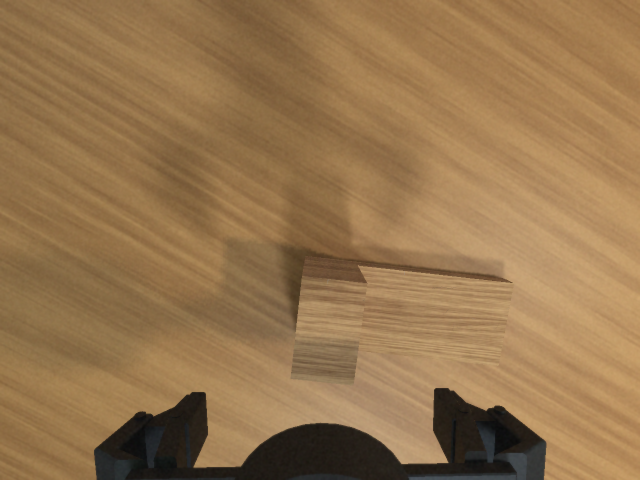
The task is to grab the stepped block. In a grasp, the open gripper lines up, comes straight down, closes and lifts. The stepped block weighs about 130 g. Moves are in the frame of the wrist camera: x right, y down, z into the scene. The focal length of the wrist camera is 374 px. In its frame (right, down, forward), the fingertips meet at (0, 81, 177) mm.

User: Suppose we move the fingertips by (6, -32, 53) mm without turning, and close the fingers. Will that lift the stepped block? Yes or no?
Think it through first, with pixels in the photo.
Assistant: Open fingertips: (243, 320) and (416, 318)
Their height above the table: 35 mm
Way in: clear.
The fingers overlap it by 26 mm from their tips.
Width at the pads: 37 mm
Once gripped, the pads press on it about 5° from head-on.
Weight: about 130 g
Center of mass: (369, 313), 29 mm horizontally from the middle of where it's gripped
The pads can hold that.
Answer: Yes

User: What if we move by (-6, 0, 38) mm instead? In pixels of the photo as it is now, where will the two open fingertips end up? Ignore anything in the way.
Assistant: (217, 383) and (403, 380)

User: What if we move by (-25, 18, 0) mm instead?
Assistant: (155, 451) and (381, 448)
